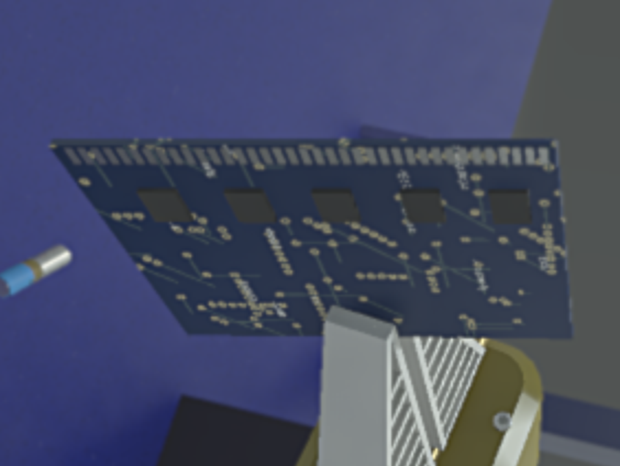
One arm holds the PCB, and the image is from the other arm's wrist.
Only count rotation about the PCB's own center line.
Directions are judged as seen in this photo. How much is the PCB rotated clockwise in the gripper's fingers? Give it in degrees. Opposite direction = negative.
-16
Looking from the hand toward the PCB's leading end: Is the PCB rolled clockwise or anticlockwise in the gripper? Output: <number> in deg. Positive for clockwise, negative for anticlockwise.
16
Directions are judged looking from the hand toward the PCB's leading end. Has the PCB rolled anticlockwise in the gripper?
no
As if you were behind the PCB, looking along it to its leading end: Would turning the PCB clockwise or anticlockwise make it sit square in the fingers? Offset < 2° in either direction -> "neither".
anticlockwise
